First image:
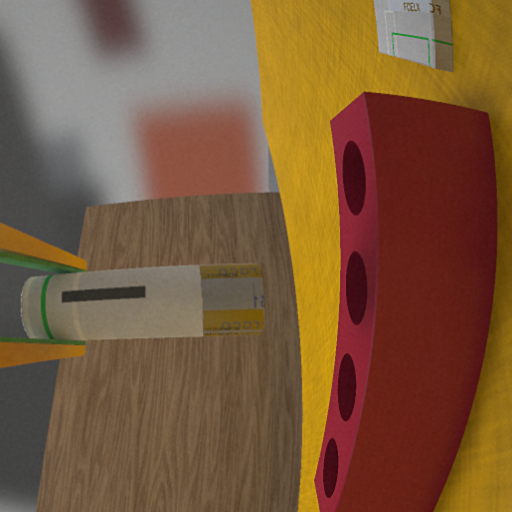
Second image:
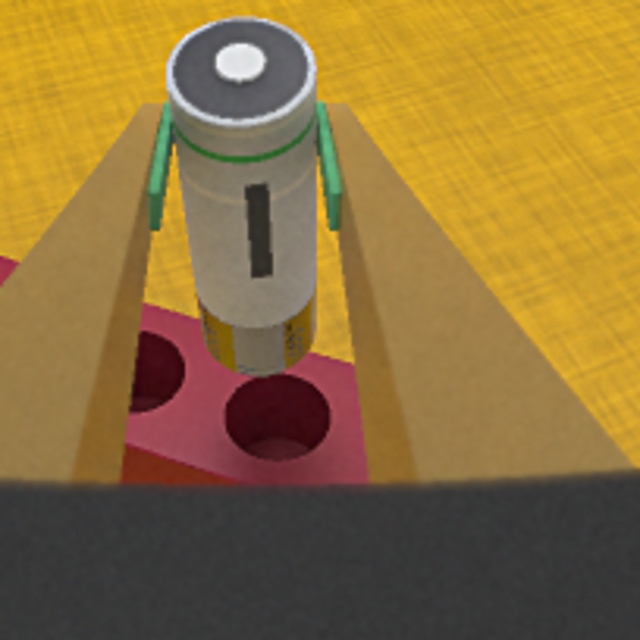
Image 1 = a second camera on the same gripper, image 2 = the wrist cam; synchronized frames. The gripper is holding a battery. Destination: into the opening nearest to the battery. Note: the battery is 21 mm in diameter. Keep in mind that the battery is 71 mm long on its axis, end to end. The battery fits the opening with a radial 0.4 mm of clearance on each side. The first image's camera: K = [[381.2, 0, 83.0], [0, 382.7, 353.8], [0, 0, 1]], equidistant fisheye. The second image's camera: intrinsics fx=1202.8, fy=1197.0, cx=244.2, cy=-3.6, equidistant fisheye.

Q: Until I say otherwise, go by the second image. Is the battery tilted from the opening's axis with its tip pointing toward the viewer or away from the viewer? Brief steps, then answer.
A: Tip at (259, 327)
50 mm back along its center line: (247, 158)
If it were straight, that would be at (257, 132)
The difference has a component of 24.3 px toward the viewer
At about 4.54 px/mm, that's 24.3 / 4.54 = 5.4 mm
Its rear end leans asin(5.4 / 50) = 6° that way, so its tip points away from the viewer
Final answer: Away

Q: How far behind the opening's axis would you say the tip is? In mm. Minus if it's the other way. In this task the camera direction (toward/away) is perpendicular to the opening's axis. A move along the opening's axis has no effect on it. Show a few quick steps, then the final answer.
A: The second image: tip at (259, 327), opening at (277, 416)
The first image: tip at (258, 299), opening at (355, 288)
Let g be the gap along the axis, d the offset away from the second image's camera, and s the offset to the right in the second image
s ≈ -3.5 mm
In the second image it looks 16.5 mm out along the axis: 0.54 g + 0.84 d + 0.01 s = 16.5
In the first image it looks 29.1 mm out along the axis: 0.95 g + 0.31 d + 0.05 s = 29.1
Solving: g = 30.9 mm, d = -0.2 mm
Final answer: -0.2

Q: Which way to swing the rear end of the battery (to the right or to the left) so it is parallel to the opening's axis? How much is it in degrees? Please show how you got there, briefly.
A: Tip at (259, 327)
50 mm back along its center line: (247, 158)
If it were straight, that would be at (257, 132)
The difference has a component of 9.7 px to the left
At about 6.56 px/mm, that's 9.7 / 6.56 = 1.5 mm
Its rear end leans asin(1.5 / 50) = 2° that way, so its tip points to the right
Final answer: Right, 2°
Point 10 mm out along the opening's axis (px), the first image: (325, 287)
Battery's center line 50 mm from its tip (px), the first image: (93, 305)
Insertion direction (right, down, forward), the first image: [0.92, 0.01, -0.38]
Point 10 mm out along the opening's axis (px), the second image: (277, 389)
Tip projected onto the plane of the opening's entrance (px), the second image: (260, 417)
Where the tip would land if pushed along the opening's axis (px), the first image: (356, 299)
